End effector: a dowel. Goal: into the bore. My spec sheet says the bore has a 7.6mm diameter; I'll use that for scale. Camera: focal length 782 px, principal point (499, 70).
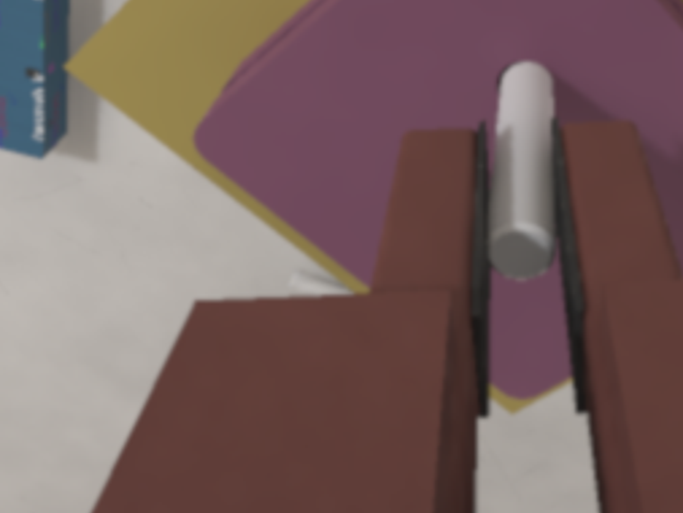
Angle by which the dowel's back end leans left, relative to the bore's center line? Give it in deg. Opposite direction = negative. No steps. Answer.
+1
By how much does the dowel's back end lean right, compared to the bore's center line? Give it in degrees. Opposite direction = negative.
-1
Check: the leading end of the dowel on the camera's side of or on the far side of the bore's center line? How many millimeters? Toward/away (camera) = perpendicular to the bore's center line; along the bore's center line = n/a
0 mm
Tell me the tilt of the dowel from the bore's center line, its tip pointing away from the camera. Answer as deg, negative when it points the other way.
+3
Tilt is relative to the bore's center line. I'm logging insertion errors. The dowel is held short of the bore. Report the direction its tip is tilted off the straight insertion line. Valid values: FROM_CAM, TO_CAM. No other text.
FROM_CAM
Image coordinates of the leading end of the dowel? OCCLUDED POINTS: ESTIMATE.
(527, 83)
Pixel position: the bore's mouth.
(523, 85)
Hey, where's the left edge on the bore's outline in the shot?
(496, 84)
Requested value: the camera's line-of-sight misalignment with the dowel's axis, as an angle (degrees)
27 deg
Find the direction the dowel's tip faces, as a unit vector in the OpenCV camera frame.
[0.05, -0.45, 0.89]
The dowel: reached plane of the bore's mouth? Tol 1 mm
Yes
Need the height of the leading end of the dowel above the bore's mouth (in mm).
0 mm
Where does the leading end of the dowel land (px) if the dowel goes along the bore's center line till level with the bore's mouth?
(527, 82)
